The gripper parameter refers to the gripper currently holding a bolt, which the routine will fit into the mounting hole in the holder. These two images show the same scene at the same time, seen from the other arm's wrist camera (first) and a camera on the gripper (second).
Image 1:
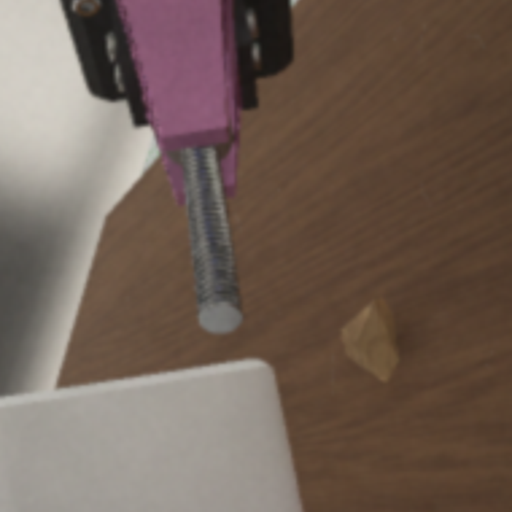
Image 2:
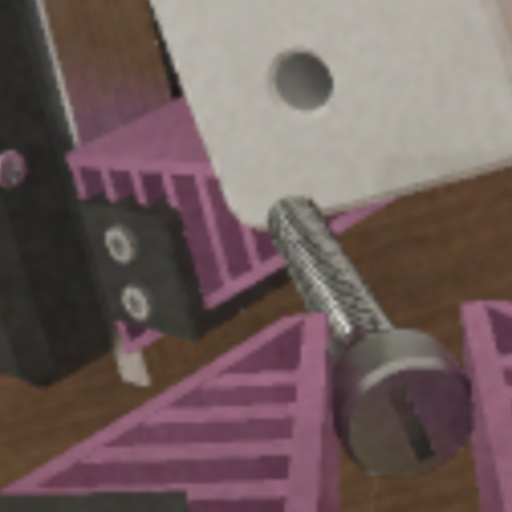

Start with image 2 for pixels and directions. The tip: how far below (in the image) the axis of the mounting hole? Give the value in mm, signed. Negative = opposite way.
10.7
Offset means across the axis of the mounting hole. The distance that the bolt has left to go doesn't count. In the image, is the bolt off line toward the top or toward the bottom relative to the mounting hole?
Toward the bottom
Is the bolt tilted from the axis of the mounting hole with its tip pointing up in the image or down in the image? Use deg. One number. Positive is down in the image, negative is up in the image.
-1.7
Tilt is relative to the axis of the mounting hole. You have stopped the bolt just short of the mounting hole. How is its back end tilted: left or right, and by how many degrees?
Right, 30.4°
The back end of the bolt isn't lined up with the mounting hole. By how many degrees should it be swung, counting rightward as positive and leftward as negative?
-30.4°
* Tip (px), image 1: [221, 319]
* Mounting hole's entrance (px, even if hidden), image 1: [133, 394]
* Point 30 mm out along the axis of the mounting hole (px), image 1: [86, 137]
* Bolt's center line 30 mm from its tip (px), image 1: [199, 148]
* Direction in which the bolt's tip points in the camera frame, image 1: [0.03, 0.71, -0.71]
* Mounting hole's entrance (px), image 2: [301, 83]
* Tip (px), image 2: [293, 218]
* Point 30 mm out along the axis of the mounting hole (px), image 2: [172, 193]
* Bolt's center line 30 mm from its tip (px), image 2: [385, 379]
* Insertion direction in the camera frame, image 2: [0.25, -0.16, 0.95]
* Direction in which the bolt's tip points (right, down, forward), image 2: [-0.27, -0.19, 0.94]
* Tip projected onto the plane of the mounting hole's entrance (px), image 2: [313, 196]
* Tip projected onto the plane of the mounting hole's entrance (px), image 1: [232, 374]
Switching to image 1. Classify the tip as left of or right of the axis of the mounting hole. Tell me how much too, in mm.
Right, 10.7 mm
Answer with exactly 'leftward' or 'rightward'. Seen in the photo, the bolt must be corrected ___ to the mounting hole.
leftward
